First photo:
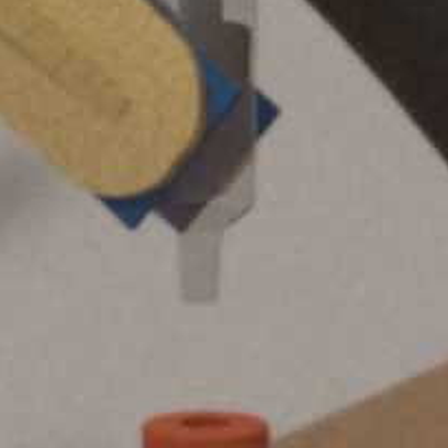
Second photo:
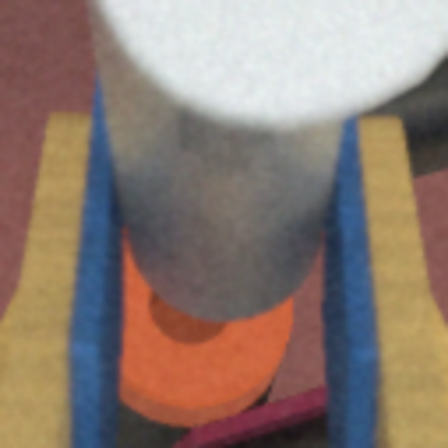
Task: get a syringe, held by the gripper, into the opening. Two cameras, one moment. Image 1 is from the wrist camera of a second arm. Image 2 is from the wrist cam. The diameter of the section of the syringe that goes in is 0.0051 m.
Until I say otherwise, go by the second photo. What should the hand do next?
Tilt the syringe's back end 2° to the right, pivoting on its tip. Move the syringe 1.9 mm to the left. Then slide it straight in.
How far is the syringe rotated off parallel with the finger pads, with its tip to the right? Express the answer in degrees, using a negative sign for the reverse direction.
0
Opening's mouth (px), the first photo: [205, 422]
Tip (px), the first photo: [199, 302]
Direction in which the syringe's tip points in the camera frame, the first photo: [-0.01, 0.99, 0.11]
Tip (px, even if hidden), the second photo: [223, 260]
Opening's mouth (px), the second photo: [190, 302]
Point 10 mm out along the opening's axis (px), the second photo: [194, 273]
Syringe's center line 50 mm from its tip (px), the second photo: [224, 39]
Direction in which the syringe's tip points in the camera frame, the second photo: [0.05, 0.40, 0.91]
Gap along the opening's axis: 14.5 mm
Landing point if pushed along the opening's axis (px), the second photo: [216, 304]
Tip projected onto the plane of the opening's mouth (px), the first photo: [199, 425]
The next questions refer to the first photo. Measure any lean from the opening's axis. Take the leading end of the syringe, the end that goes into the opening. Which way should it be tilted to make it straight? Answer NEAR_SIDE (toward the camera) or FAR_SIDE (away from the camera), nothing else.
FAR_SIDE
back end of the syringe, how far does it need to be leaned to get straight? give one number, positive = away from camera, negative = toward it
-2°
